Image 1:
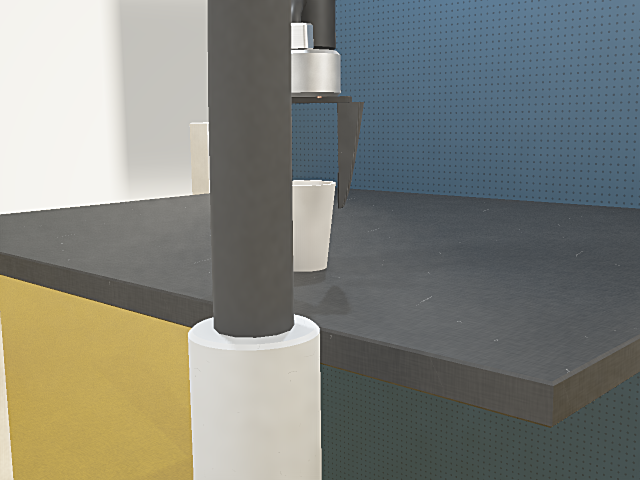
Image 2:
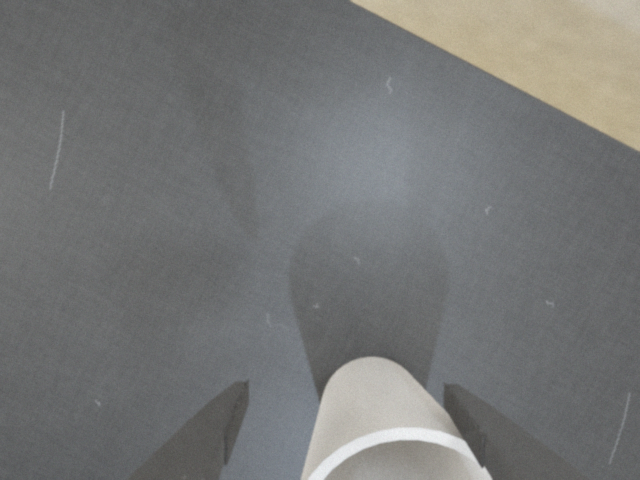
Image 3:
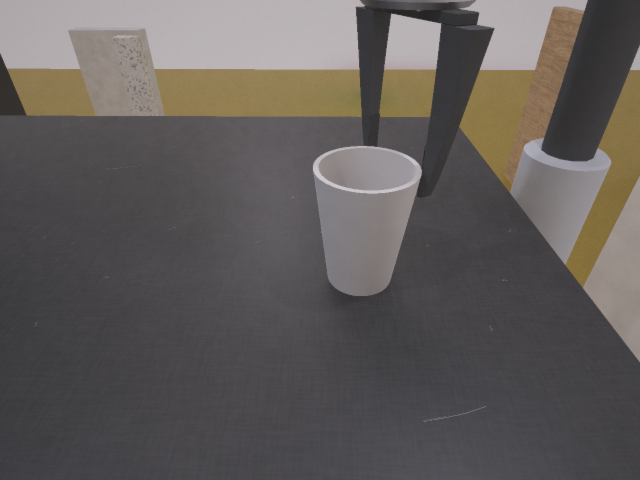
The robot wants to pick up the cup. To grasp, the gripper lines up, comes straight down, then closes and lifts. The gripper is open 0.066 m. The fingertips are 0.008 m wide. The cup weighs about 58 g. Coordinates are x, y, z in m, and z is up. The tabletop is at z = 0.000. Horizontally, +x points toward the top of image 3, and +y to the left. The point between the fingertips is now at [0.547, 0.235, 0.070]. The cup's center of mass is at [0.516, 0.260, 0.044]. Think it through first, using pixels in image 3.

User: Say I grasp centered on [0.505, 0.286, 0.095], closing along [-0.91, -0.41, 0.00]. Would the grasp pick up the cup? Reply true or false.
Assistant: Open fingertips: [306, 150] and [351, 192]
Their height above the table: 0.095 m
Way in: clear.
Between the pads: nothing. They close 0.003 m short of it.
Answer: false
